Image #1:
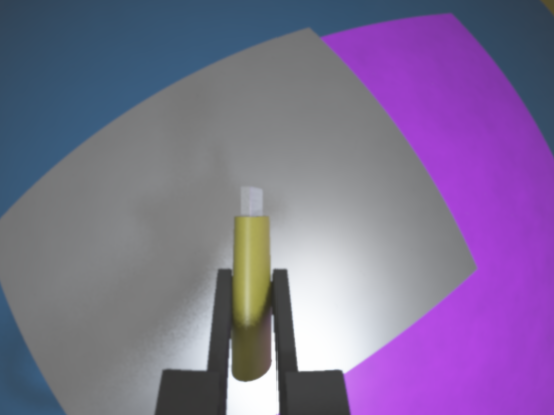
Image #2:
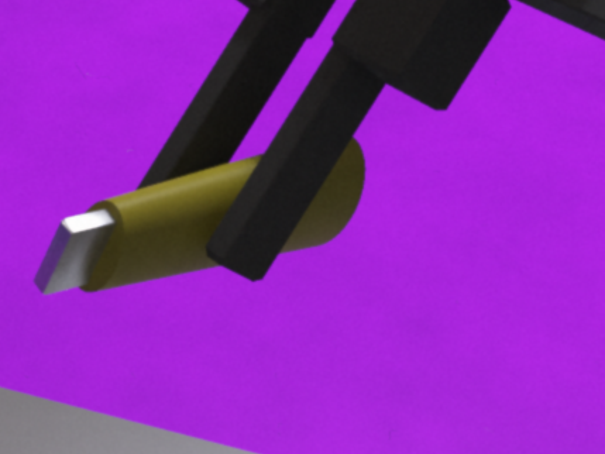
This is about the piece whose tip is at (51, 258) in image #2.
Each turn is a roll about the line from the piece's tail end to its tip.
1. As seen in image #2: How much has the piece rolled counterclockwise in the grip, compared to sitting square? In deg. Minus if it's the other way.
-16

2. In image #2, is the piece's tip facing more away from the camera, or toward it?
toward
